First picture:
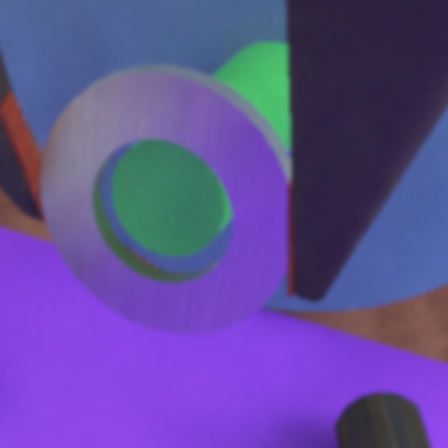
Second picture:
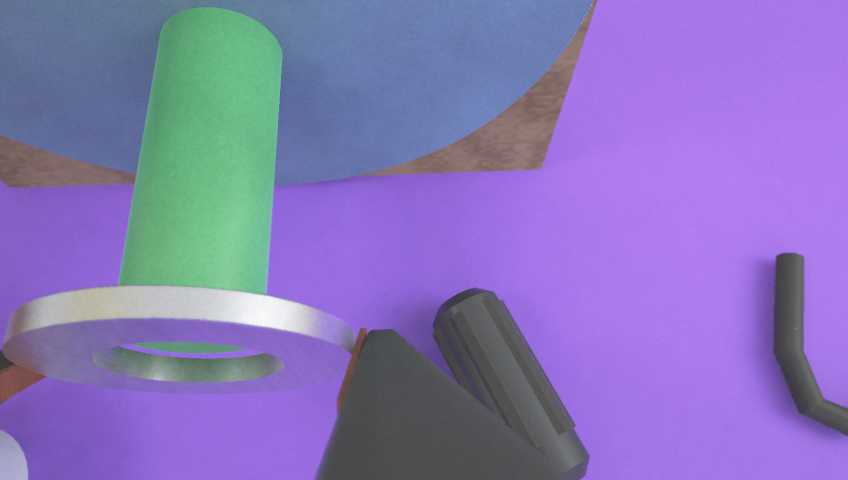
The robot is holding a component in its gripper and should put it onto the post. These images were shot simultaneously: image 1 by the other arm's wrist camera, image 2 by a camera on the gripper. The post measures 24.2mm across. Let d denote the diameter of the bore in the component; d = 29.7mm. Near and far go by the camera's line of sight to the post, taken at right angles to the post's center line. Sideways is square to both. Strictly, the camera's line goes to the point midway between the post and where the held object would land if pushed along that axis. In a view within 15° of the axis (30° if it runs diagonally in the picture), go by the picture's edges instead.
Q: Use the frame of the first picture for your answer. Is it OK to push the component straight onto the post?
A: Yes. It's lined up and straight, so guide it straight on.
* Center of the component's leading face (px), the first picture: (169, 204)
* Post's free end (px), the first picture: (166, 200)
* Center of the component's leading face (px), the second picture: (195, 337)
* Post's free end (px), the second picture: (189, 336)
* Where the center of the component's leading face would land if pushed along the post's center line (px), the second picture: (195, 336)
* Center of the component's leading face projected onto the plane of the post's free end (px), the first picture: (170, 204)
